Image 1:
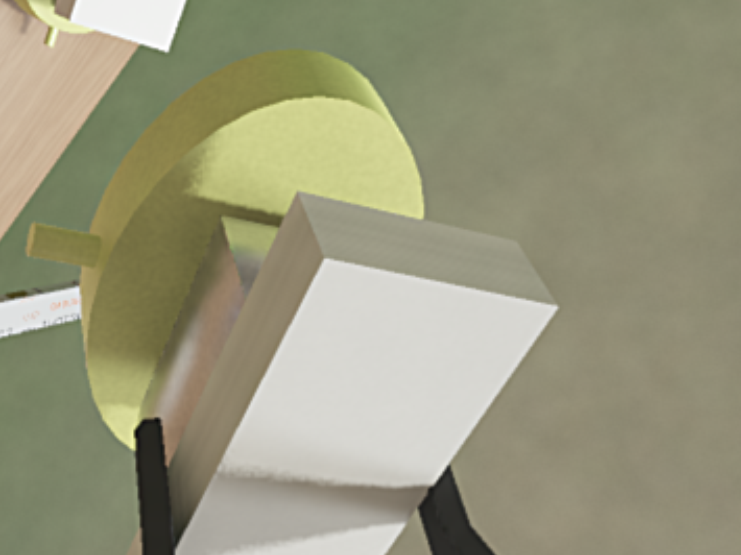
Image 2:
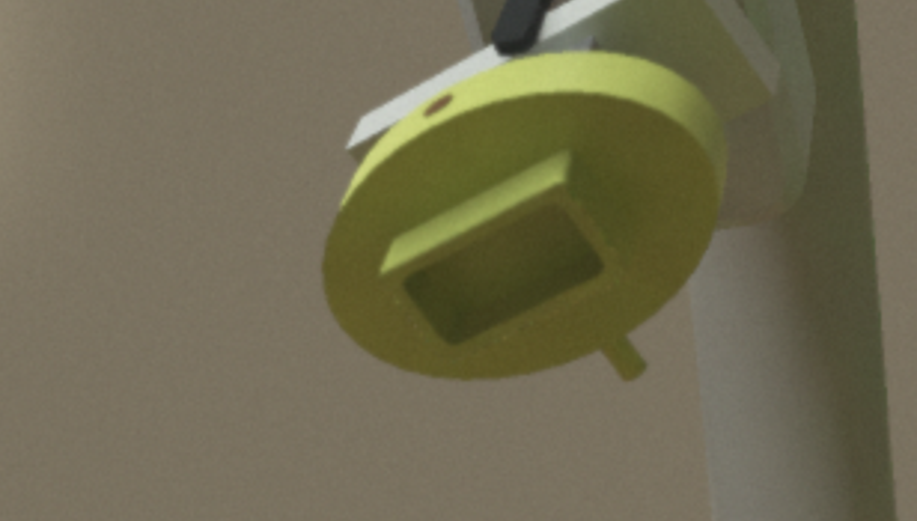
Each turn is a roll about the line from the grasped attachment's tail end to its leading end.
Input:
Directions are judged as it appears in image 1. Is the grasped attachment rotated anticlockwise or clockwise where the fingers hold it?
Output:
Clockwise

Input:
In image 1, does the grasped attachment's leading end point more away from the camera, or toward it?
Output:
Away

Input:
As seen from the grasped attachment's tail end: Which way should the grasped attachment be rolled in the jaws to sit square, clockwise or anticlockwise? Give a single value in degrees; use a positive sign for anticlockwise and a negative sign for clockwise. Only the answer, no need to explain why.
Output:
19

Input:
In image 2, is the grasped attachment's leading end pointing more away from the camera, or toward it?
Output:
Toward

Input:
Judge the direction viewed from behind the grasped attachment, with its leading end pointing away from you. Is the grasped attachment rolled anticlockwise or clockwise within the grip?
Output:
Clockwise
